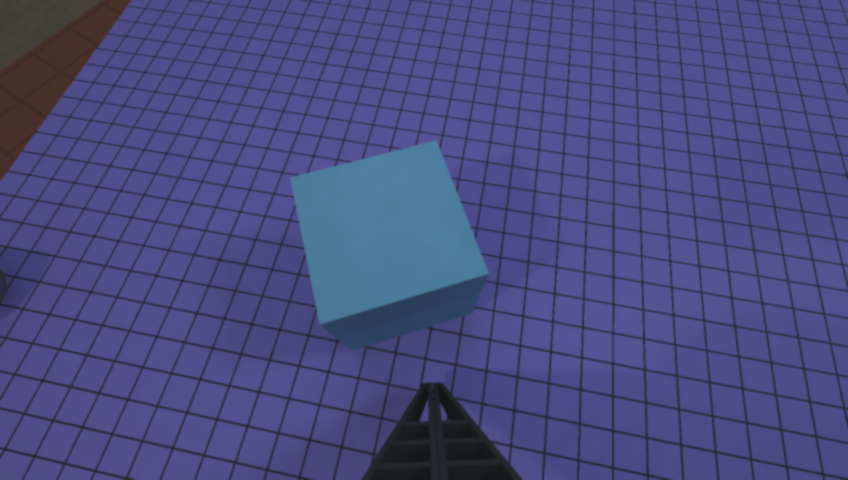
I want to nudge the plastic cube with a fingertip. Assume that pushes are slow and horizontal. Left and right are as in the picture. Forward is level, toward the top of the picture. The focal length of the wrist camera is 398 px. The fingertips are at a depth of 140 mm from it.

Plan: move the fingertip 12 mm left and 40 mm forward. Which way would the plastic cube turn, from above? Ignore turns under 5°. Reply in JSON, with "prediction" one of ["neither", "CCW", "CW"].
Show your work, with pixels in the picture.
The push goes from (432, 390) to (400, 282).
In the picture, it goes mostly up.
The center of mass is at (390, 253). Projected to the push's height, it's at (393, 266).
The push's line passes through the center of mass.
Pushing up, through the center of mass, slides it with almost no turn.
Answer: {"prediction": "neither"}

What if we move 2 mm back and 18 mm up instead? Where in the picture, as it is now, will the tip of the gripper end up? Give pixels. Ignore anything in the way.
(433, 392)

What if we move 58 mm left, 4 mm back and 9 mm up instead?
(254, 402)
